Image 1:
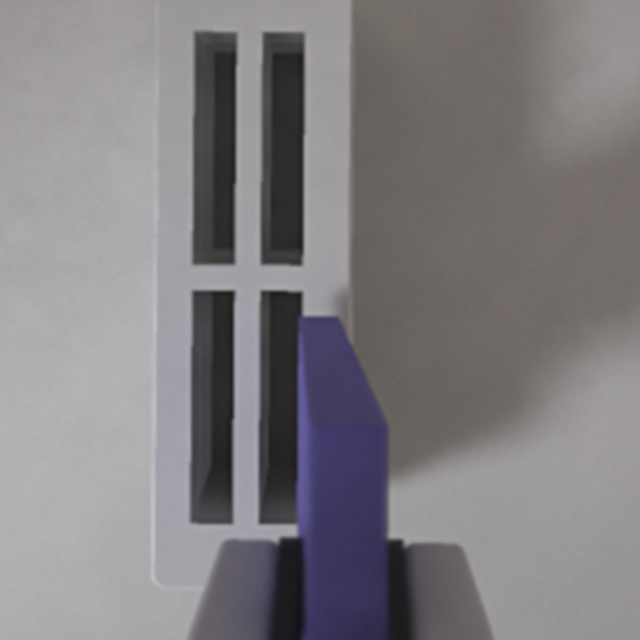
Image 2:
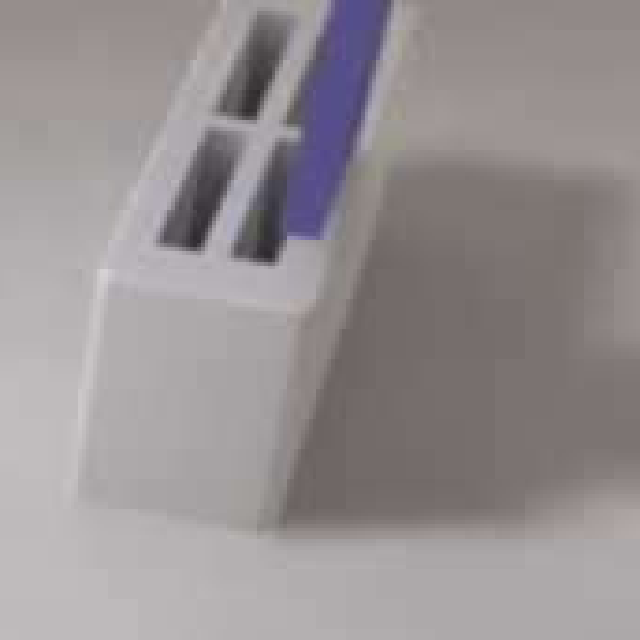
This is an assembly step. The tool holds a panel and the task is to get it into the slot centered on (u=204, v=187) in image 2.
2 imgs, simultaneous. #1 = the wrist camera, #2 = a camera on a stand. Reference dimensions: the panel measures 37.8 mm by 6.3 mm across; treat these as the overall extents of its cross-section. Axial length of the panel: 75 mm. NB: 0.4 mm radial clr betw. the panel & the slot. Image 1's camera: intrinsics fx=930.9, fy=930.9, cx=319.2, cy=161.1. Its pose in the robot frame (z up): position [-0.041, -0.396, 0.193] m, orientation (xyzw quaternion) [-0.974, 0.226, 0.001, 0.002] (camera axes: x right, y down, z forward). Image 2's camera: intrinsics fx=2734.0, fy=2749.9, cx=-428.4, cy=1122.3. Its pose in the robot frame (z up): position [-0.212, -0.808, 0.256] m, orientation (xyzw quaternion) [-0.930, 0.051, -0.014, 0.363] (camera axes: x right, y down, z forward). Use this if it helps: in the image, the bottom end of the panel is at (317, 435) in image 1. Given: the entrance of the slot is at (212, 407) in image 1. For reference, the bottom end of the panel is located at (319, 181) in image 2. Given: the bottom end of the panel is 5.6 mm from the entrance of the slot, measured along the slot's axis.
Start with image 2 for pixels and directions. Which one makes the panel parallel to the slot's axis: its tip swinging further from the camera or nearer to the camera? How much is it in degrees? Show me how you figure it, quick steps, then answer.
If it were straight, the panel would be seen about 62° from end-on
It's seen about 65° from end-on
Its tail end leans 65 - 62 = 3° further from the camera, so its tip points nearer to the camera
Final answer: Further, 3°
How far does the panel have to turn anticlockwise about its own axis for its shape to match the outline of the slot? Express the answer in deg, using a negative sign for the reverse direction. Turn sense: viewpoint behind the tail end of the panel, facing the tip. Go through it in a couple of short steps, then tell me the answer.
Across its tip, its midline runs from (299, 177) to (340, 185)
Matched to the slot, that would run from (299, 177) to (340, 185)
So it's rolled about 0°
Final answer: 0
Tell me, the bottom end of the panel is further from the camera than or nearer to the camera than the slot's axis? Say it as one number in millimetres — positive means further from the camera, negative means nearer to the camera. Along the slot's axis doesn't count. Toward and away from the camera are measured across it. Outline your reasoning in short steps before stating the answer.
Image 2: tip at (319, 181), slot at (204, 187)
Image 1: tip at (317, 435), slot at (212, 407)
Let g be the gap along the axis, d the offset away from image 2's camera, and s the offset to the right in image 2
s ≈ 17.1 mm
In image 2 it looks 2.6 mm out along the axis: 0.88 g + 0.47 d - 0.01 s = 2.6
In image 1 it looks -2.7 mm out along the axis: 0.27 g - 0.84 d - 0.47 s = -2.7
Solving: g = 5.6 mm, d = -4.6 mm
Final answer: -4.6
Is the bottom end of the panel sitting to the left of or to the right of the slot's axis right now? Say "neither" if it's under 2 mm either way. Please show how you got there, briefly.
Tip at (319, 181), slot at (204, 187)
Gap along the axis ≈ 5.6 mm
Pushed straight in, it lands at (312, 215)
Its miss has a component of 112.2 px to the right
Scale that way ≈ 6.58 px/mm
Offset = 112.2 / 6.58 = 17.1 mm
Final answer: Right
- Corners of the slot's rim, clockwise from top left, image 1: (191, 289), (235, 290), (233, 524), (189, 524)
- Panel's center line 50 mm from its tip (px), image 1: (332, 552)
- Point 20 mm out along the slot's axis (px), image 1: (196, 443)
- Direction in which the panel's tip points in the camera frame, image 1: [-0.03, 0.05, 1.00]
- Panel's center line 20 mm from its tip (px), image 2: (351, 52)
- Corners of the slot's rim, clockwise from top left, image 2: (206, 126), (251, 133), (201, 252), (154, 244)
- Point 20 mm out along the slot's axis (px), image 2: (225, 63)
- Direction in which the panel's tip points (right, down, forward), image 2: [-0.04, 0.70, 0.71]
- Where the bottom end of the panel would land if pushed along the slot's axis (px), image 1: (318, 425)
